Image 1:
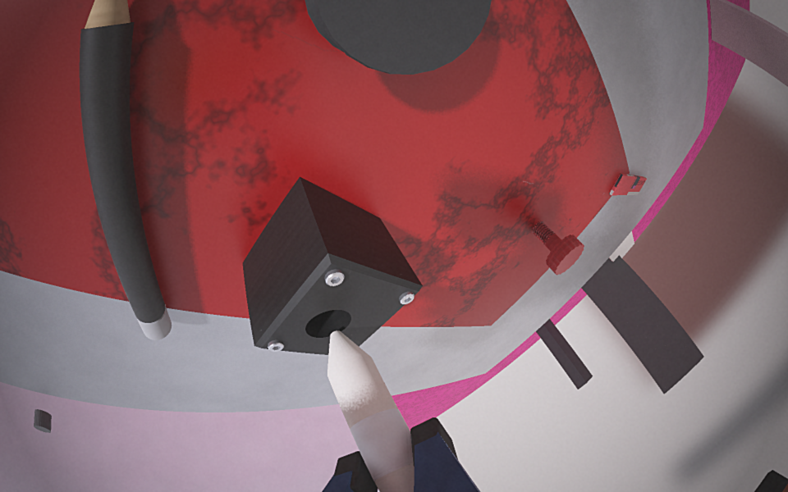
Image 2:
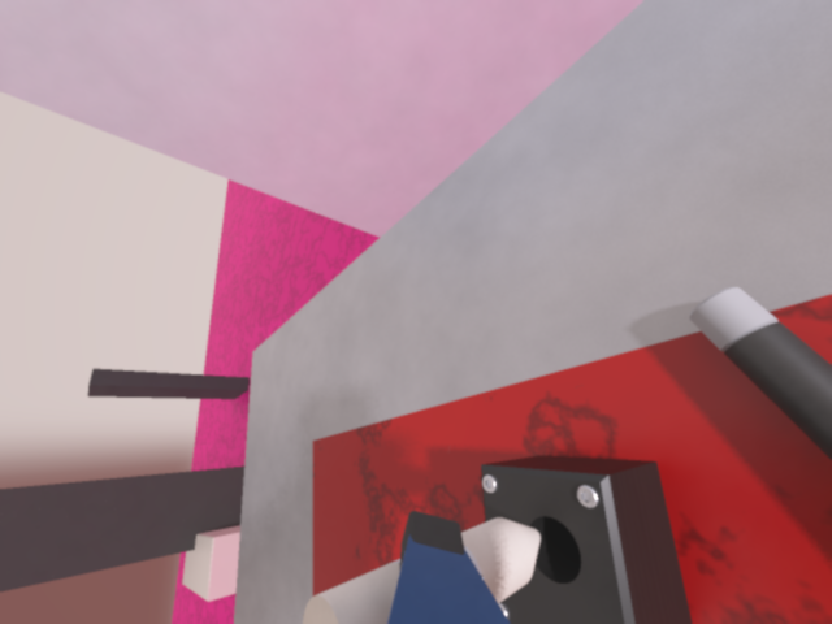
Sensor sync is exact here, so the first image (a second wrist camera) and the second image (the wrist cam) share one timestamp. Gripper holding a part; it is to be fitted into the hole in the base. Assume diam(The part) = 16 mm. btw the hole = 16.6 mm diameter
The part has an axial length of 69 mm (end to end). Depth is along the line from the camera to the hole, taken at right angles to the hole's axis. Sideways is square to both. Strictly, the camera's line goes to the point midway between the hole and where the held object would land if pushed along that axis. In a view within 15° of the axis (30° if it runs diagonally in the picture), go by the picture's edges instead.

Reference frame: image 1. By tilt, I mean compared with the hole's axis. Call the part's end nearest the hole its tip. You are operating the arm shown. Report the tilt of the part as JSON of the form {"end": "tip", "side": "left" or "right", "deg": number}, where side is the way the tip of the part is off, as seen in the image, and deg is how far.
{"end": "tip", "side": "left", "deg": 1.6}

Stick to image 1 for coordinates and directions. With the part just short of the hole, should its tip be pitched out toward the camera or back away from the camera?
Out toward the camera

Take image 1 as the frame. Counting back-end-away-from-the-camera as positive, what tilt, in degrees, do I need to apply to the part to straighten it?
2.6 degrees

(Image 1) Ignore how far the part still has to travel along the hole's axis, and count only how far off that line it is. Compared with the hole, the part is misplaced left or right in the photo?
Right

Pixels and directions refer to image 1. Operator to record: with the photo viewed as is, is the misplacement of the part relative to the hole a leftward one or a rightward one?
Rightward

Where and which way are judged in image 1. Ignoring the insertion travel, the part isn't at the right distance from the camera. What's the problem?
It's too far from the camera.
